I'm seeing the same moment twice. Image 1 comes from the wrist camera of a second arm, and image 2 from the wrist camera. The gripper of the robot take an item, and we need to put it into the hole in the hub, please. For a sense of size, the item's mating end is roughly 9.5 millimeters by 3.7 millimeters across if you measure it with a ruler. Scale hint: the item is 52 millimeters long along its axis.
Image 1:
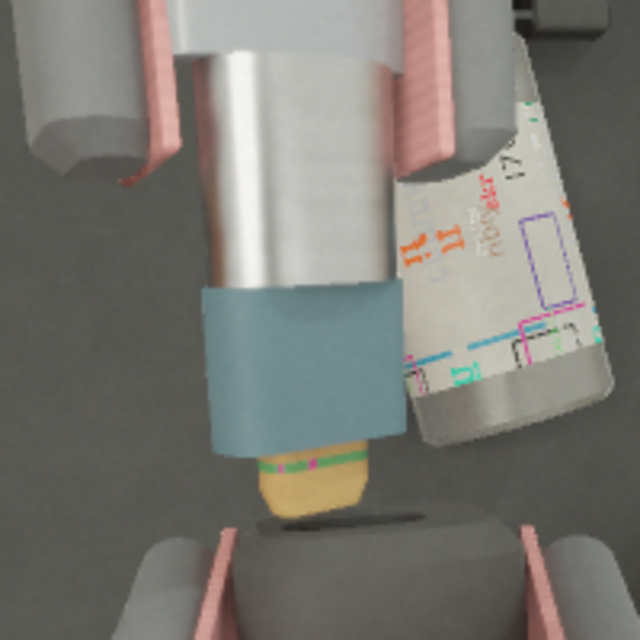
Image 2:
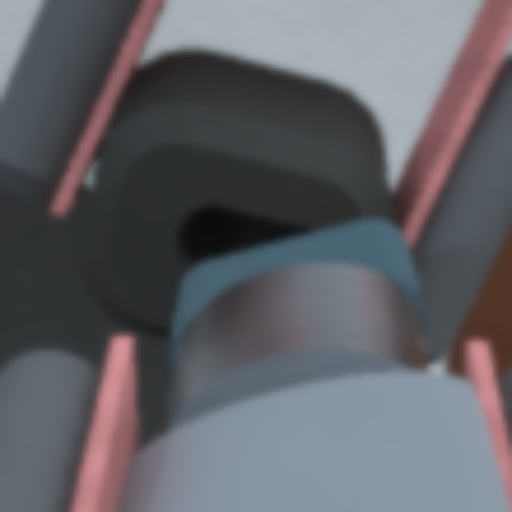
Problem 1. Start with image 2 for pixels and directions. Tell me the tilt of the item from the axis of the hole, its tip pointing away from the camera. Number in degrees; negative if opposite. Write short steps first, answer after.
Tip at x=295, y=259
30 mm back along its center line: x=297, y=423
If it were straight, that would be at x=291, y=471
The difference has a component of 46.0 px closer to the camera
At about 14.79 px/mm, that's 46.0 / 14.79 = 3.1 mm
Its tail end leans asin(3.1 / 30) = 6° that way, so its tip points farther from the camera
Answer: 6
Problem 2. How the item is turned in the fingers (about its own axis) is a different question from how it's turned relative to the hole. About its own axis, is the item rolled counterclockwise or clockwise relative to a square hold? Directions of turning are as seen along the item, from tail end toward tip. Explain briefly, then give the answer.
Across its tip, its midline runs from x=246, y=272 to x=345, y=245
Square in the fingers, that would run from x=244, y=258 to x=346, y=259
So it's rolled about 16° counterclockwise
Answer: Counterclockwise
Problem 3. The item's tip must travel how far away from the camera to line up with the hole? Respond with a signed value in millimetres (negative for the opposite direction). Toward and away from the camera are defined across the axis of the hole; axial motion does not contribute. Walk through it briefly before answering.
Image 2: tip at x=295, y=259, hole at x=254, y=252
Image 1: tip at x=316, y=507, hole at x=353, y=521
Let g be the gap along the axis, d the offset away from image 2's camera, and s the offset to the right in image 2
s ≈ 3.1 mm
In image 2 it looks 0.2 mm out along the axis: 0.41 g + 0.91 d - 0.03 s = 0.2
In image 1 it looks 1.4 mm out along the axis: 0.99 g + 0.13 d - 0.05 s = 1.4
Solving: g = 1.6 mm, d = -0.4 mm
Answer: 0.4
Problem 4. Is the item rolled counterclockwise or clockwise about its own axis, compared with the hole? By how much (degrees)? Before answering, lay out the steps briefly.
Across its tip, its midline runs from x=246, y=272 to x=345, y=245
Matched to the hole, that would run from x=246, y=246 to x=344, y=271
So it's rolled about 31° counterclockwise
Answer: Counterclockwise, 31°
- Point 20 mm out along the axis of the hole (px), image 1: x=335, y=267
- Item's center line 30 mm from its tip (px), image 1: x=296, y=99
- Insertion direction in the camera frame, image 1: [0.07, 0.98, 0.17]
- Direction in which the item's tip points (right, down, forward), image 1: [0.03, 0.96, 0.27]
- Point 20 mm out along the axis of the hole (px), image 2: x=244, y=378
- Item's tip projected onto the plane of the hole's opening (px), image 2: x=296, y=250
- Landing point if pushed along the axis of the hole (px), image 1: x=318, y=526
